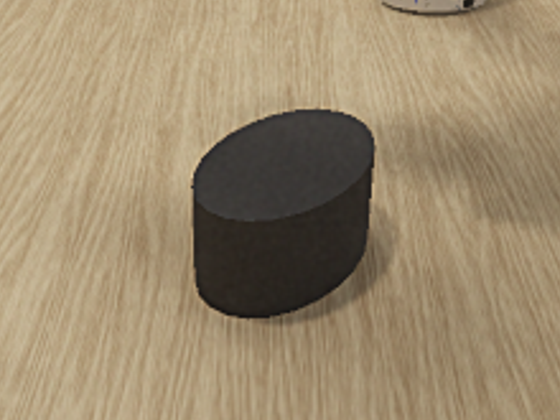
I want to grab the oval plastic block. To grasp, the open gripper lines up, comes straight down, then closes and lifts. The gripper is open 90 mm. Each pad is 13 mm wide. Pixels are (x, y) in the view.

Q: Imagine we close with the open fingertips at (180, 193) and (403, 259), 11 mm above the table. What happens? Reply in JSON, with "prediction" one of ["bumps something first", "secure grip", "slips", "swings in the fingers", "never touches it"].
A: {"prediction": "secure grip"}
